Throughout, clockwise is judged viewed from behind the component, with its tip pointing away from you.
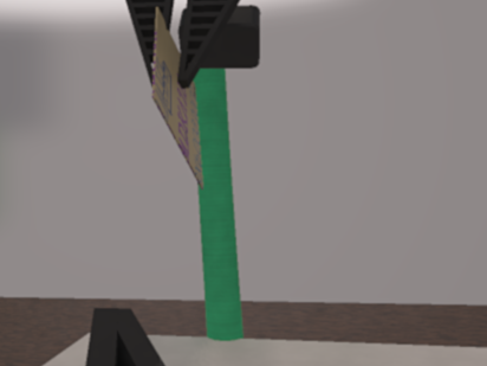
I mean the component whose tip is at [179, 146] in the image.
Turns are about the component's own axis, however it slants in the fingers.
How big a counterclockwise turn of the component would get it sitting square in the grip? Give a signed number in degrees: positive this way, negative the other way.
+18
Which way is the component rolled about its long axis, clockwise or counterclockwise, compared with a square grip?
Clockwise
